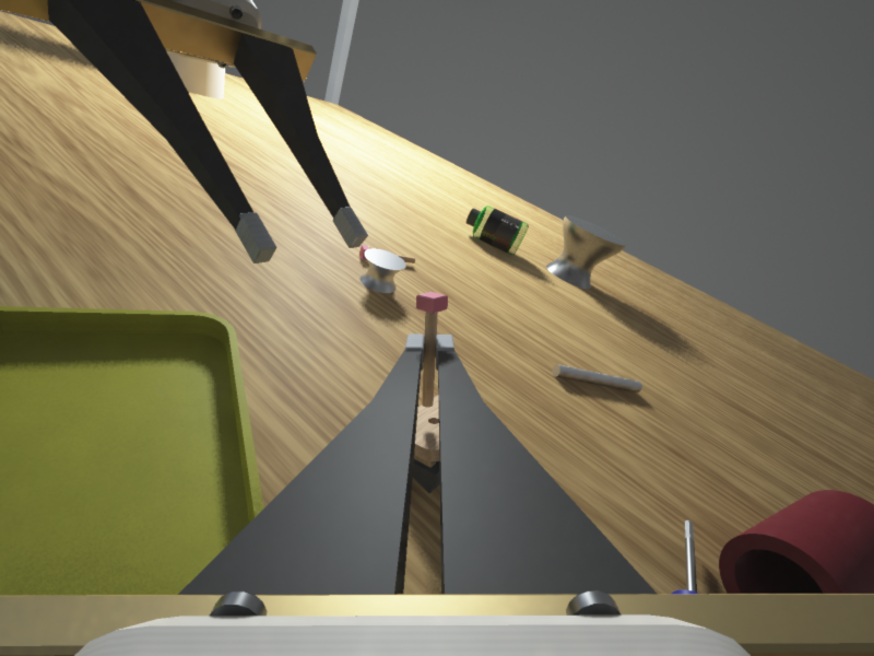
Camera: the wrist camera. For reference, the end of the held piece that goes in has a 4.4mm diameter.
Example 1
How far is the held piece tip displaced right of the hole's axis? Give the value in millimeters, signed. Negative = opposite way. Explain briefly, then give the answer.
Tip at (427, 404), hole at (434, 420)
Gap along the axis ≈ 7.9 mm
Pushed straight in, it lands at (426, 422)
Its miss has a component of 7.2 px left
Scale that way ≈ 2.56 px/mm
Offset = 7.2 / 2.56 = 2.8 mm
=> -2.8

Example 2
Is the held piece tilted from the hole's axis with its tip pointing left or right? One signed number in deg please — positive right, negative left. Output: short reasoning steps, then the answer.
Tip at (427, 404)
30 mm back along its center line: (430, 329)
If it were straight, that would be at (430, 329)
The difference has a component of 0.0 px left
At about 2.79 px/mm, that's 0.0 / 2.79 = 0.0 mm
Its rear end leans asin(0.0 / 30) = 0° that way
=> 0

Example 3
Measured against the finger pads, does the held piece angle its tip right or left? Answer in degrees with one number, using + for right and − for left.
-2

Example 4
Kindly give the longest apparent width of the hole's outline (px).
12

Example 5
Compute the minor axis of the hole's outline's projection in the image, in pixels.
6

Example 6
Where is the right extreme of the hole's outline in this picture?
(439, 421)

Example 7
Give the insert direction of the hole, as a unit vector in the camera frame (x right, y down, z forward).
[-0.05, 0.95, 0.31]

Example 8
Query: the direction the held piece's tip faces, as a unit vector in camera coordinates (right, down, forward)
[-0.05, 0.95, 0.31]
